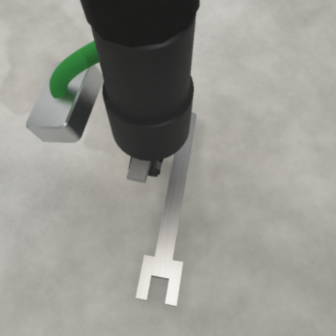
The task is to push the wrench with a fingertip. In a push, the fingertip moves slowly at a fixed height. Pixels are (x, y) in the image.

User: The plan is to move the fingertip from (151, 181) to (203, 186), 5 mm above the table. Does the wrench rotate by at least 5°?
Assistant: Yes
